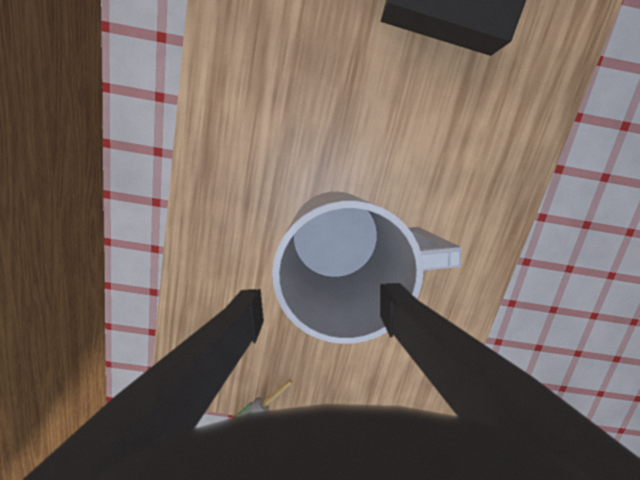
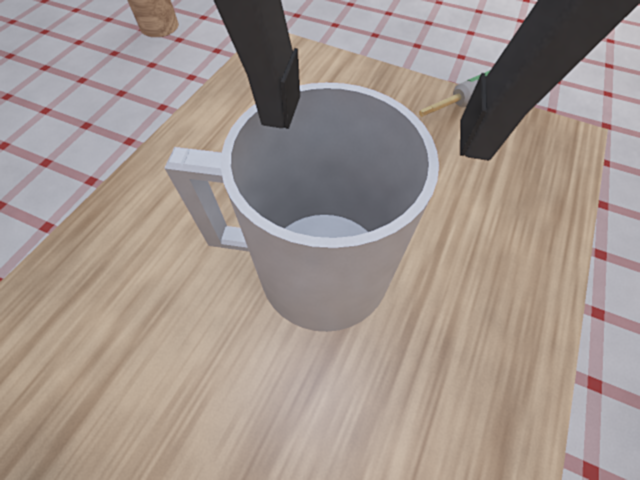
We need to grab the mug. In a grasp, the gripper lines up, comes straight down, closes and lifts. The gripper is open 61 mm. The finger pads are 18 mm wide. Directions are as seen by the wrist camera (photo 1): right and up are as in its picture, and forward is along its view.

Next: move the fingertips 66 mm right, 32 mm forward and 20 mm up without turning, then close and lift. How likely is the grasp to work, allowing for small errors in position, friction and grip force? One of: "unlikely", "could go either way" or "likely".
likely

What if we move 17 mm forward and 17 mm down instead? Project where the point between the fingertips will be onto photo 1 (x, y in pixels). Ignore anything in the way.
[320, 324]

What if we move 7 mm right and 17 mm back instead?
[336, 311]
